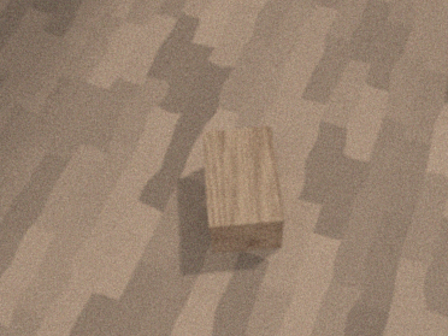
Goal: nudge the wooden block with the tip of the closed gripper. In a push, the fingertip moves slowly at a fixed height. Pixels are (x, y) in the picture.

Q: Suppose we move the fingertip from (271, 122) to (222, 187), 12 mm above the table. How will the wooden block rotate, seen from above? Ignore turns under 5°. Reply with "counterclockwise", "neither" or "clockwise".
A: counterclockwise

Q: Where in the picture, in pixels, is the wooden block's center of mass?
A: (242, 190)

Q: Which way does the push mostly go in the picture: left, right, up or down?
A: down
